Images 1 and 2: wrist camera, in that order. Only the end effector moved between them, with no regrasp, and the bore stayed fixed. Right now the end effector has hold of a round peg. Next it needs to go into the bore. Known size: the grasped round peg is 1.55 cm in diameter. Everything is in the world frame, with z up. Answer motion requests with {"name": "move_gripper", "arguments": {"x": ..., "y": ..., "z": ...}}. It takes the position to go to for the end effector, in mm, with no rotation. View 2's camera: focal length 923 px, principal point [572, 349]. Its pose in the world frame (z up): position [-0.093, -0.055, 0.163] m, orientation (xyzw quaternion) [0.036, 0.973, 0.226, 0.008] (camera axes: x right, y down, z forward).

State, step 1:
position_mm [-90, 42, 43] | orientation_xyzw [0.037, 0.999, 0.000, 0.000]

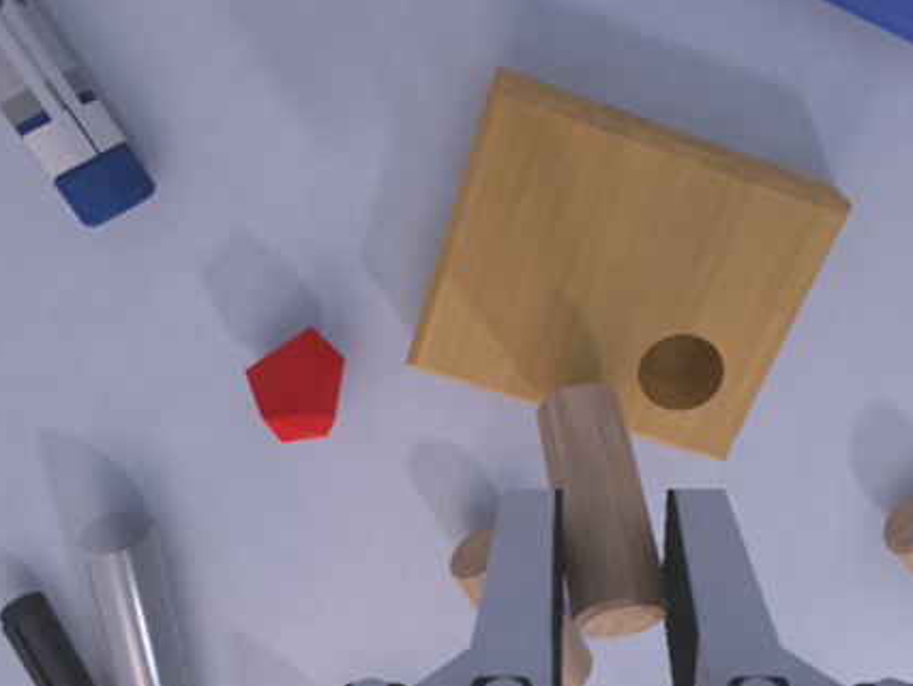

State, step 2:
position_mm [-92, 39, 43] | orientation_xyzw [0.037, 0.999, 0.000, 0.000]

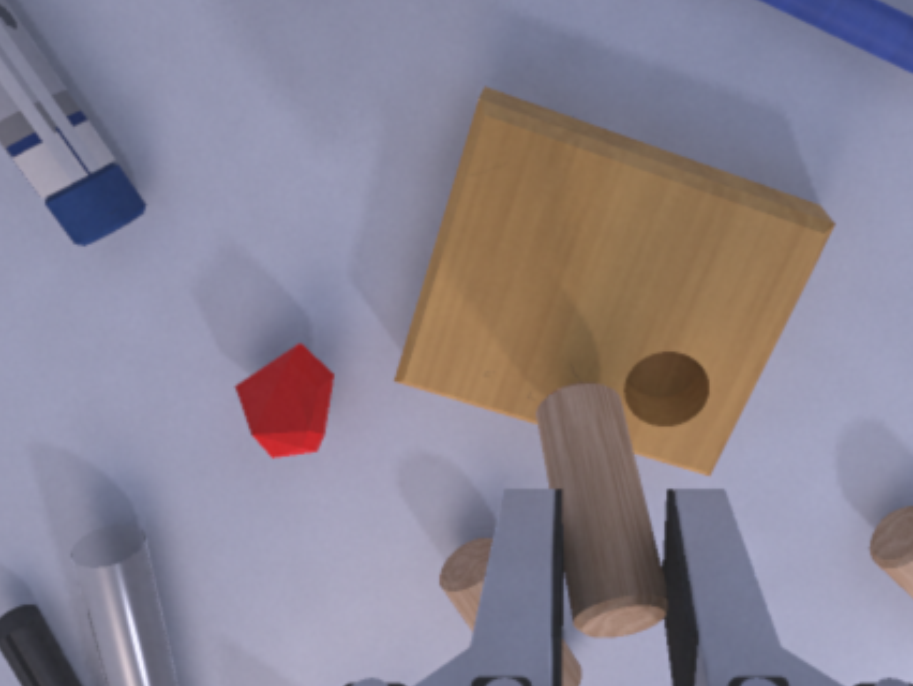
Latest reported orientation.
[0.037, 0.999, 0.000, 0.000]

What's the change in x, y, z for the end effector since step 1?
[-2, -3, 0]

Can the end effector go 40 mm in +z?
{"name": "move_gripper", "arguments": {"x": -92, "y": 39, "z": 83}}

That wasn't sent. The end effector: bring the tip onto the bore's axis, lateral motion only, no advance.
{"name": "move_gripper", "arguments": {"x": -108, "y": 40, "z": 43}}
